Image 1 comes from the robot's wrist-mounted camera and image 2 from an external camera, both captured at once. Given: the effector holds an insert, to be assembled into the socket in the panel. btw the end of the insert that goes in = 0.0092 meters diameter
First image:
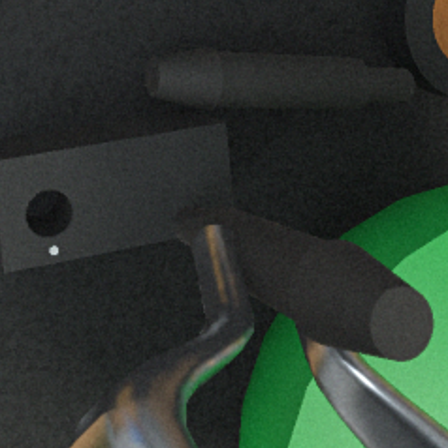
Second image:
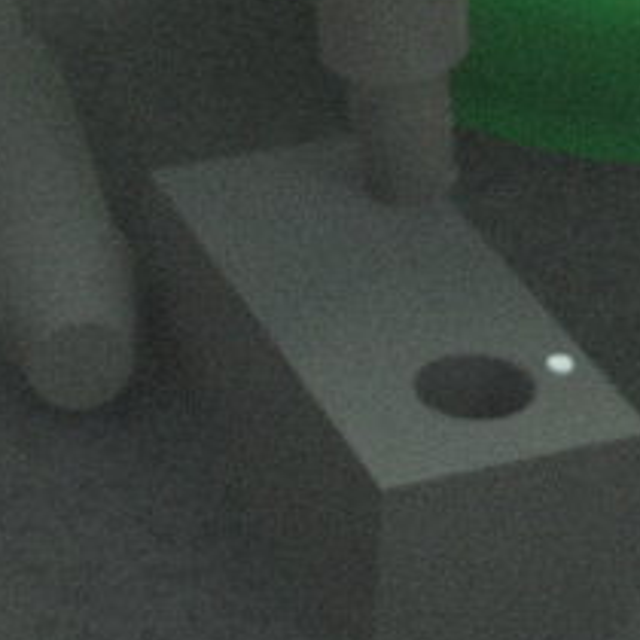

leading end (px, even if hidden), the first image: (191, 224)
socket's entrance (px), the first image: (49, 213)
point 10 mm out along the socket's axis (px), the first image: (59, 228)
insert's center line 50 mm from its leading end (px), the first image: (314, 282)
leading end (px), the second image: (407, 181)
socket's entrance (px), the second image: (473, 384)
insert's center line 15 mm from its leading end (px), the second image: (394, 45)
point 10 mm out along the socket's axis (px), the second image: (480, 286)
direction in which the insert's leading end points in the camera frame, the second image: [0.10, 0.85, 0.51]
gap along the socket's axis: 0.7 mm
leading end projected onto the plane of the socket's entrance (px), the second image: (407, 188)
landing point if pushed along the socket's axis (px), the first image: (190, 223)
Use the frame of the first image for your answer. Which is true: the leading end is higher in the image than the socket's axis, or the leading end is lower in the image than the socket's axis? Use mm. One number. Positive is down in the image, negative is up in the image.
4.7
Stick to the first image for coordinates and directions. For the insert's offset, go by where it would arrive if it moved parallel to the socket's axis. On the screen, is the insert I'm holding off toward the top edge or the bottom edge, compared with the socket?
bottom
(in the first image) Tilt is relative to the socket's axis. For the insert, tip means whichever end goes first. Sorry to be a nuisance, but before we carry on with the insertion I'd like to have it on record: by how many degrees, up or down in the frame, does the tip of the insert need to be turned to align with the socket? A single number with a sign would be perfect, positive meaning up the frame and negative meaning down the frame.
+8°
